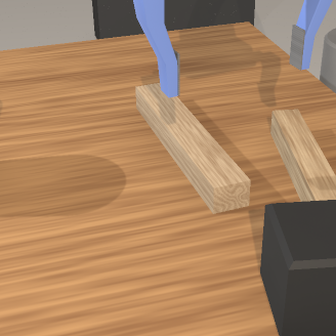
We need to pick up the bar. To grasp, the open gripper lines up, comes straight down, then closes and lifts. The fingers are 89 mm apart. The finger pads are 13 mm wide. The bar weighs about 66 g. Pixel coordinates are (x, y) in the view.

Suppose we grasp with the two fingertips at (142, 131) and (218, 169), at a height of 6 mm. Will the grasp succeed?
No
